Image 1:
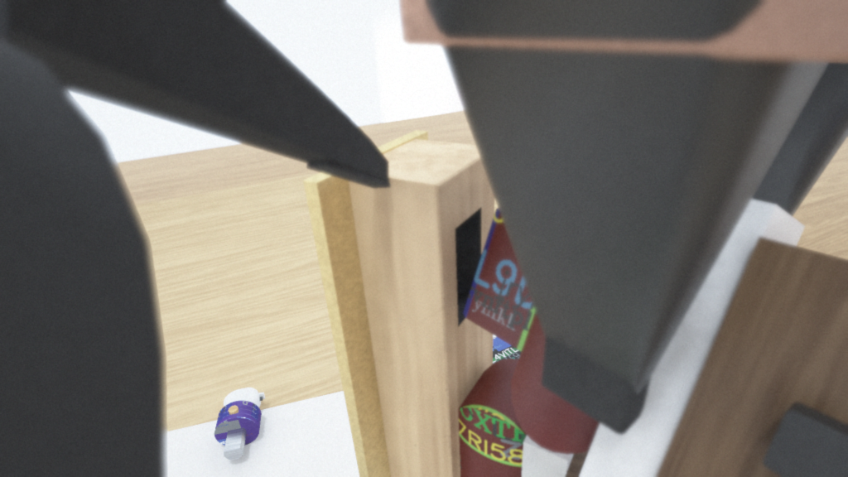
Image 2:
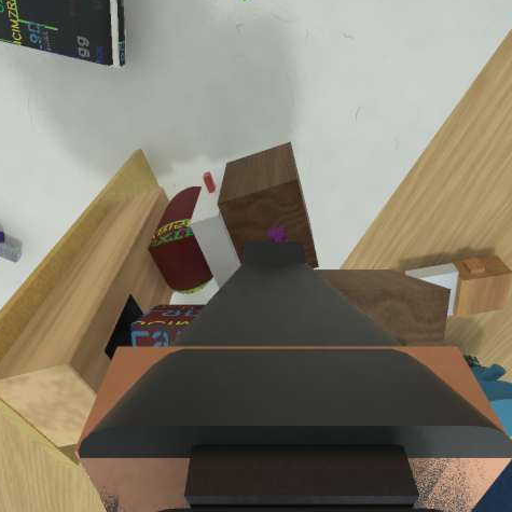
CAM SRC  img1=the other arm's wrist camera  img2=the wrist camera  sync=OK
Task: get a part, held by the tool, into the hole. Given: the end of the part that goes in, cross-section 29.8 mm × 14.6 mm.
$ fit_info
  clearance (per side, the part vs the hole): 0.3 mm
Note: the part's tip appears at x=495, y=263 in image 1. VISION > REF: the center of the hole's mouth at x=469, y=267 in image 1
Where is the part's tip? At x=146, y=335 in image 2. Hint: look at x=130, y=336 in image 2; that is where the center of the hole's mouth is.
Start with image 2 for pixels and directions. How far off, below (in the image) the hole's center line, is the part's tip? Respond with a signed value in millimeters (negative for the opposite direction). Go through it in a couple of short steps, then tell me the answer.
Leading end at x=146, y=335, hole at x=130, y=336
Gap along the axis ≈ 7.3 mm
Pushed straight in, it lands at x=126, y=340
Its miss has a component of 2.7 px down in the image
Scale that way ≈ 2.99 px/mm
Offset = 2.7 / 2.99 = 0.9 mm
Answer: 0.9
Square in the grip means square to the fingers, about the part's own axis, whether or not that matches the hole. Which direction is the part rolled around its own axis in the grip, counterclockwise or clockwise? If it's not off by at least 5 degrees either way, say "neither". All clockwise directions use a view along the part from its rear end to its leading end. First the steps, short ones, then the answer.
Across its leading end, its midline runs from x=144, y=314 to x=147, y=355
Square in the fingers, that would run from x=141, y=318 to x=150, y=350
So it's rolled about 25° clockwise
Answer: clockwise
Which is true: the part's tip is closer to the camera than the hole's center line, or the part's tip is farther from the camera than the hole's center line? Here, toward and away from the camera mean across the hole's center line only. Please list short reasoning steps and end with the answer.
Image 2: leading end at x=146, y=335, hole at x=130, y=336
Image 1: leading end at x=495, y=263, hole at x=469, y=267
Let g be the gap along the axis, d the offset away from image 2's camera, and s the offset downward in image 2
s ≈ 0.9 mm
In image 2 it looks 4.9 mm out along the axis: 0.87 g + 0.5 d = 4.9
In image 1 it looks -2.9 mm across the axis (down is positive): 1.0 d - 0.02 s = -2.9
Solving: g = 7.3 mm, d = -2.9 mm
Answer: closer
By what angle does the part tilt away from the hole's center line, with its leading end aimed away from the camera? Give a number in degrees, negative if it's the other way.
-10
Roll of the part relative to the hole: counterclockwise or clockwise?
clockwise
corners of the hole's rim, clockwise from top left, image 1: x=454, y=228, x=481, y=206, x=481, y=299, x=458, y=327
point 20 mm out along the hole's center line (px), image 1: x=540, y=285
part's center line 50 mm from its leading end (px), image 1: x=694, y=354
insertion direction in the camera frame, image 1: [-0.85, -0.20, 0.49]
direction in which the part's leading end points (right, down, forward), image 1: [-0.65, -0.32, 0.69]
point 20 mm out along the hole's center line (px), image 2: x=184, y=322
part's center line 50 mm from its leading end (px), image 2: x=298, y=335
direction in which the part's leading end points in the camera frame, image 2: [-1.00, 0.00, 0.00]
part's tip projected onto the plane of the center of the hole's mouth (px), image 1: x=470, y=257
